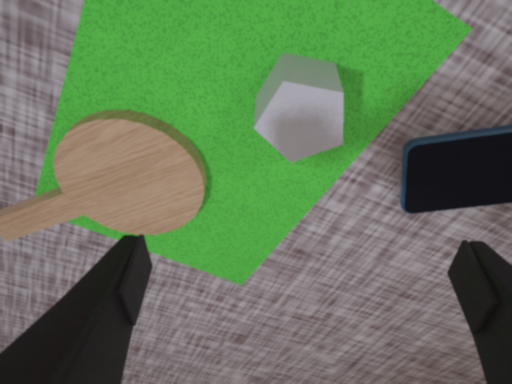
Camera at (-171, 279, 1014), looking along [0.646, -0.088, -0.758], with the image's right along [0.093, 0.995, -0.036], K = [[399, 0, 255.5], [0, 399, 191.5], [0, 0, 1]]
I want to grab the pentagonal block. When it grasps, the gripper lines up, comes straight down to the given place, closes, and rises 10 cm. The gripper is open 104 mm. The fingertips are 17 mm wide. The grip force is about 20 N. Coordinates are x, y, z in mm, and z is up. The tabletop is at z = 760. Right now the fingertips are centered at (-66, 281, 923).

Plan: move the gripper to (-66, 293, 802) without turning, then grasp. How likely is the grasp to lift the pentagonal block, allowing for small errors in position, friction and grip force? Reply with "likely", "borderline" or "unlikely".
borderline
